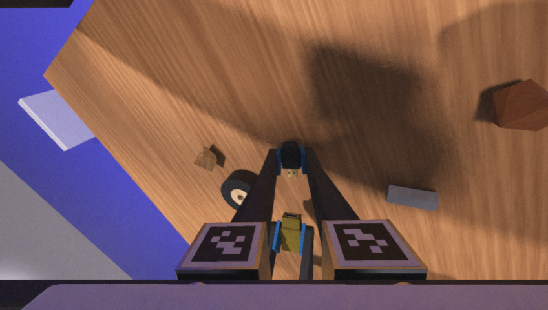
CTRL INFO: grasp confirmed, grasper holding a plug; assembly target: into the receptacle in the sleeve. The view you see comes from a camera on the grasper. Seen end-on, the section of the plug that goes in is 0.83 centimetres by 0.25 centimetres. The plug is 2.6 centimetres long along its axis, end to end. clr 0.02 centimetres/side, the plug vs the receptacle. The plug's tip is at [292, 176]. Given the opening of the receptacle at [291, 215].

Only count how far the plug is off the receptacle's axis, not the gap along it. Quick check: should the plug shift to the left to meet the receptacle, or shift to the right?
It should shift to the left.
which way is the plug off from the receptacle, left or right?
right
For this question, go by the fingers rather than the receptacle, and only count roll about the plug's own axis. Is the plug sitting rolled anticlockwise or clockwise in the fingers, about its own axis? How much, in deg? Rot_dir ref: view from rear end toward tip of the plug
Can't tell exactly from this view: probably between 31 deg clockwise and 6 deg anticlockwise. A closer look or another angle would help.
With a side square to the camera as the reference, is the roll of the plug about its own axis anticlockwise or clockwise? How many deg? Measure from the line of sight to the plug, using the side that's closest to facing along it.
Can't tell exactly from this view: probably between 41 deg clockwise and 4 deg clockwise. I'd look again from closer, or from another side.
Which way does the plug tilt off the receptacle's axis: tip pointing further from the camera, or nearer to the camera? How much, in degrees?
Further, 3 deg
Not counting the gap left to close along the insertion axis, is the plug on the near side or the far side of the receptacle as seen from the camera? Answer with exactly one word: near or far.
far
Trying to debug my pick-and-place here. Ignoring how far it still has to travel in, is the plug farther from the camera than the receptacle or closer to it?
Farther
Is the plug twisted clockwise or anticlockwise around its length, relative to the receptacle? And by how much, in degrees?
Hard to tell from this view: probably between 11 deg clockwise and 26 deg anticlockwise. A closer look or another angle would help.
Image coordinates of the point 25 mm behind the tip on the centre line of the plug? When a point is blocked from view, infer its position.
[289, 143]
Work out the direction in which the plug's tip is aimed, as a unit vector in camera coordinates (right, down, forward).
[0.11, 0.94, 0.33]
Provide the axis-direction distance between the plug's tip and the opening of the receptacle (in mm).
26.5 mm
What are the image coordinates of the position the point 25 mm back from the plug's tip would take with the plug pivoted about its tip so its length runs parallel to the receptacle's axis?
[291, 142]
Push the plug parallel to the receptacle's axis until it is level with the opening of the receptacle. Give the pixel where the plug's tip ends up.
[293, 209]
